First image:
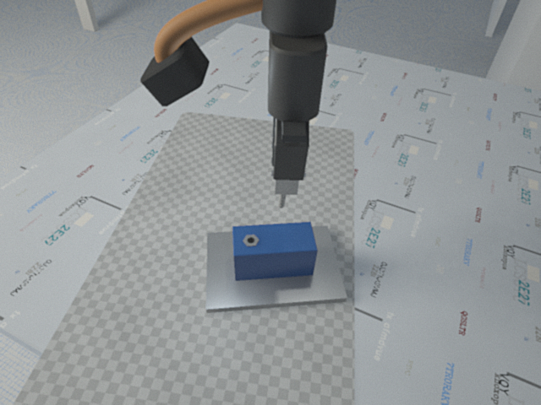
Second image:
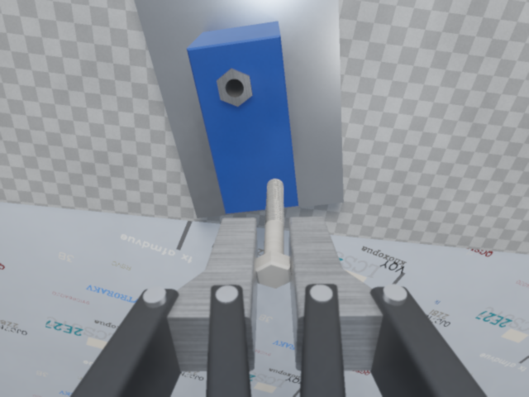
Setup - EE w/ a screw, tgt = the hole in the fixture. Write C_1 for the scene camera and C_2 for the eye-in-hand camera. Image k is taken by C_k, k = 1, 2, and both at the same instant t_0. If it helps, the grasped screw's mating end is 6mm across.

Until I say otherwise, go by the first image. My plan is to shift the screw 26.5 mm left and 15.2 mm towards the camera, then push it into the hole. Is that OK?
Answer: No. Swing the screw's rear end 3.6 degrees left, pivoting on its tip. Then make that move, and guide it straight in.
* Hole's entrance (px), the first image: [250, 240]
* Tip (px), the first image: [281, 206]
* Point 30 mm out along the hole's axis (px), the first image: [250, 218]
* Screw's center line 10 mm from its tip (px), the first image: [282, 198]
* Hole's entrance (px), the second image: [234, 88]
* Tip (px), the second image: [275, 185]
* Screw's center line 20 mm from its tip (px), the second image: [274, 220]
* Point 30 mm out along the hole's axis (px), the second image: [227, 114]
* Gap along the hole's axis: 30.7 mm
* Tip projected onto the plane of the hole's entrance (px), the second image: [274, 149]
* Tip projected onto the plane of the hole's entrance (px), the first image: [279, 228]
